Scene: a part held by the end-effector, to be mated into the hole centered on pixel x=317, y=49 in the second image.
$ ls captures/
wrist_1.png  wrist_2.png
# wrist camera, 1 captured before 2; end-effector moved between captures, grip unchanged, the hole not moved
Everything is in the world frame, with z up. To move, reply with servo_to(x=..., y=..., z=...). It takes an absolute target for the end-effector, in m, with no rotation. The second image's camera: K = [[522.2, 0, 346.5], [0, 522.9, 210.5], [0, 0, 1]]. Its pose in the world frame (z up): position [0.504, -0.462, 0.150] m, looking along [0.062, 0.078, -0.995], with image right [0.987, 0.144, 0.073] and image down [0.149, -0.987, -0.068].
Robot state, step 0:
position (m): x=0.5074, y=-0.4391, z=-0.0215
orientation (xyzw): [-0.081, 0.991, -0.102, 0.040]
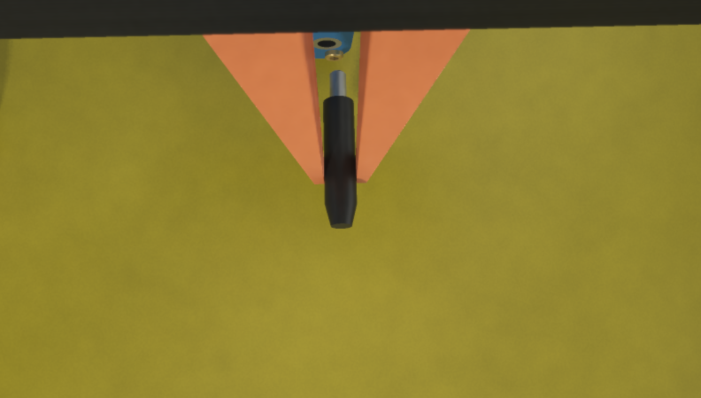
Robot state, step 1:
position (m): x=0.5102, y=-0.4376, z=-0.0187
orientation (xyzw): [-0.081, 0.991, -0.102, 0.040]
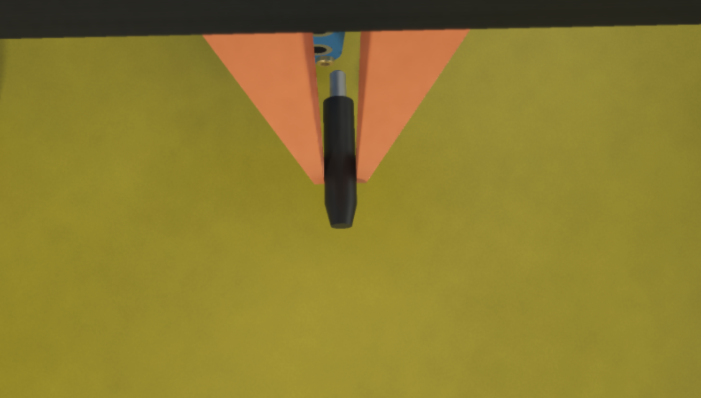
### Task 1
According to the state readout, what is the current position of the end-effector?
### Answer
x=0.5102, y=-0.4376, z=-0.0187
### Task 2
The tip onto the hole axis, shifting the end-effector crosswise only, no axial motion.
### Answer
servo_to(x=0.5038, y=-0.4387, z=-0.0207)
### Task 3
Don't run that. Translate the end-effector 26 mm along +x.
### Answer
servo_to(x=0.5362, y=-0.4376, z=-0.0187)
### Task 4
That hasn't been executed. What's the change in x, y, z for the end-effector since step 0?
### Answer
x=0.0028, y=0.0015, z=0.0028
